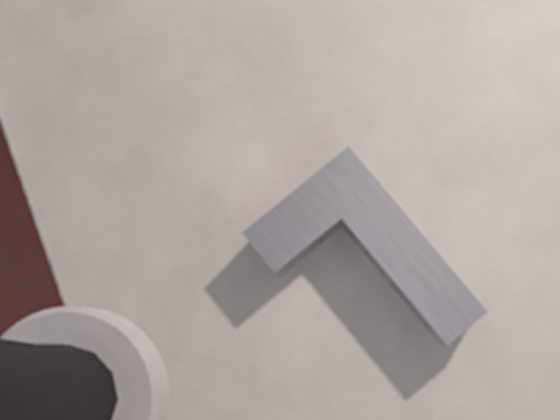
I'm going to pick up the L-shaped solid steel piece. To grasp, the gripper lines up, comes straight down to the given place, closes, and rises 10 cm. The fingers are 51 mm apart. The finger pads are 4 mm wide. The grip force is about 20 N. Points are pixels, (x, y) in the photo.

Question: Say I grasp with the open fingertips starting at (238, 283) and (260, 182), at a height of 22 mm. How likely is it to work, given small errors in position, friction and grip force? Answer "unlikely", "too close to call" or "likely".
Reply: unlikely
